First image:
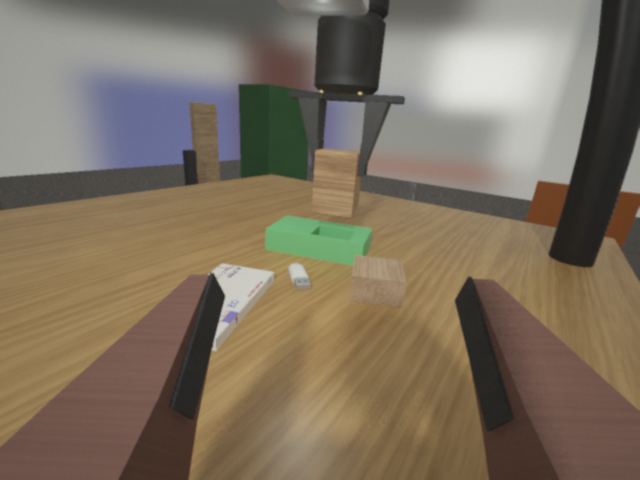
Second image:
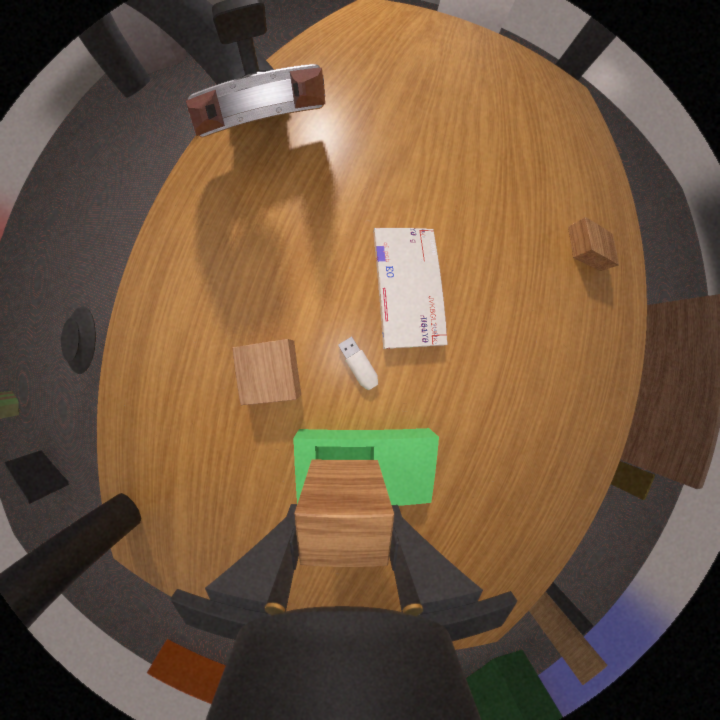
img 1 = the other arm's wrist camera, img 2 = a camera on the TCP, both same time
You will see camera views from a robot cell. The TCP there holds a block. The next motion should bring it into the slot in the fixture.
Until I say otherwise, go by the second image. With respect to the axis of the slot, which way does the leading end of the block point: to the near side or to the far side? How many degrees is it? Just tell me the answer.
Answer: 0 deg
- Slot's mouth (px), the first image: (333, 232)
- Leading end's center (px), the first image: (335, 211)
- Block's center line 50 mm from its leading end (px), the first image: (339, 161)
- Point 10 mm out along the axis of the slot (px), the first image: (334, 223)
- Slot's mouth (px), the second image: (344, 467)
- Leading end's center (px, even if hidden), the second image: (344, 482)
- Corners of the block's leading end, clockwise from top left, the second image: (313, 460), (376, 460), (374, 501), (314, 501)
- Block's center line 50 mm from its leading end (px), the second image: (344, 530)
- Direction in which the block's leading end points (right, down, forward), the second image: [-0.01, -0.01, 1.00]
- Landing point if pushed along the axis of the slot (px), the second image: (344, 467)
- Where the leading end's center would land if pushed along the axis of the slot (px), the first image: (333, 232)

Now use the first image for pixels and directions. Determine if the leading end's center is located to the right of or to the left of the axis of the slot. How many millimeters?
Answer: 0.0 mm
